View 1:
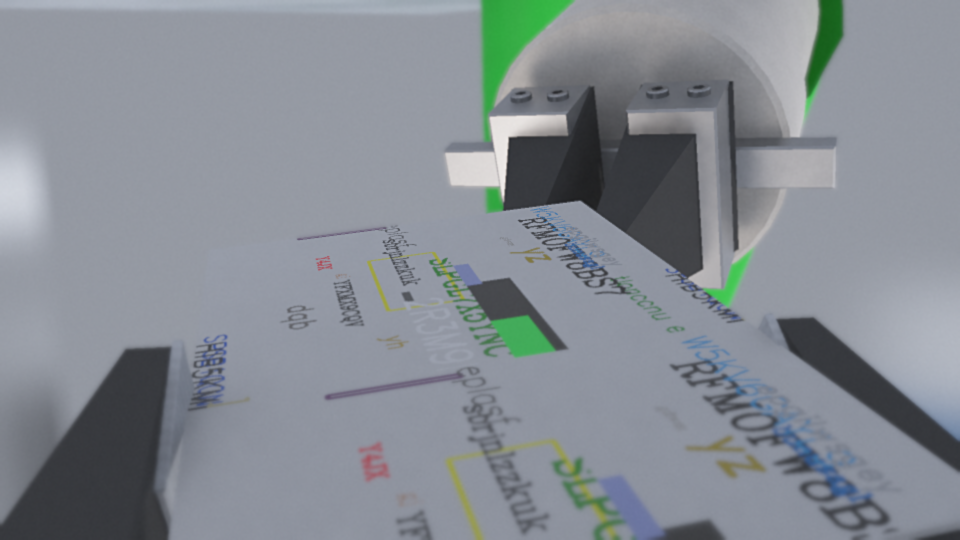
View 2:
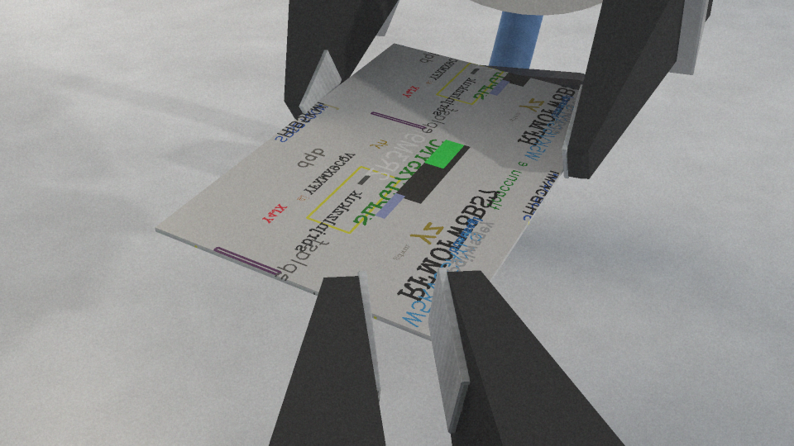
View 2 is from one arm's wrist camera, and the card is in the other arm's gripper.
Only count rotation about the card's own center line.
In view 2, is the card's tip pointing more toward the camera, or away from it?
toward
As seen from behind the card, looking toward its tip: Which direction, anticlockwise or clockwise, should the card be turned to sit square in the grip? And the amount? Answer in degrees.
clockwise, 4.7 degrees
